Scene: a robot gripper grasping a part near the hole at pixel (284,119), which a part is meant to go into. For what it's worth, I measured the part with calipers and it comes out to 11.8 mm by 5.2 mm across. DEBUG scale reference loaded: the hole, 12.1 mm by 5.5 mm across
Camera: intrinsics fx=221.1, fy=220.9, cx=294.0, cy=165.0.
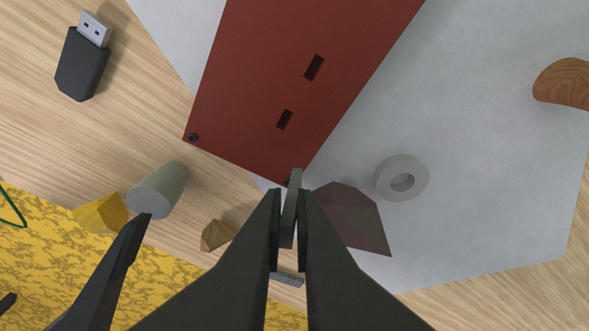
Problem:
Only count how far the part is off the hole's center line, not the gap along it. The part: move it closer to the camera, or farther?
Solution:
Closer
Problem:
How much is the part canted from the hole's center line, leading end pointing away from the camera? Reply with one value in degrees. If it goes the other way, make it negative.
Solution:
3
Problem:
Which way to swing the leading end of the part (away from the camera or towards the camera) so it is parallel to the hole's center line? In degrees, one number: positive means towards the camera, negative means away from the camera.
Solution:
3
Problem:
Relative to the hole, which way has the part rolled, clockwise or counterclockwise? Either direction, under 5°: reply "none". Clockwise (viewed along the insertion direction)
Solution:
Counterclockwise
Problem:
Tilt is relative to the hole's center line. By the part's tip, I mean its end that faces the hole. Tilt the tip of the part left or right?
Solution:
Left
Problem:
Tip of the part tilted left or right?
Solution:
Right
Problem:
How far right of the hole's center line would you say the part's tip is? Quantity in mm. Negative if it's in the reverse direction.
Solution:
9
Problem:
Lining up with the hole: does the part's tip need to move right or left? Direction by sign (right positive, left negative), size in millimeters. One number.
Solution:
-9
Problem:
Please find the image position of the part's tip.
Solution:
[297, 177]
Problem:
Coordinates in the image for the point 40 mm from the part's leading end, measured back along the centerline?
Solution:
[286, 234]
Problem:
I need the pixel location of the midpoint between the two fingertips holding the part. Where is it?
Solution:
[289, 205]
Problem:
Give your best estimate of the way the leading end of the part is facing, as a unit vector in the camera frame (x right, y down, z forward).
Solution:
[0.11, -0.48, 0.87]
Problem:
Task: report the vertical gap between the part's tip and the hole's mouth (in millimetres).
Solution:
22 mm
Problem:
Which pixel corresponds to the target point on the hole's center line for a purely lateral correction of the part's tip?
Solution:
[281, 136]
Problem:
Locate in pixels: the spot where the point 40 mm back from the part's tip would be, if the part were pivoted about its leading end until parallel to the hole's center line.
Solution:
[295, 238]
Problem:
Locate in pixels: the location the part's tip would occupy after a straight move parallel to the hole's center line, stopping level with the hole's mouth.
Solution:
[297, 157]
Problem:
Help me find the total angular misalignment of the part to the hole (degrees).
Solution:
6°
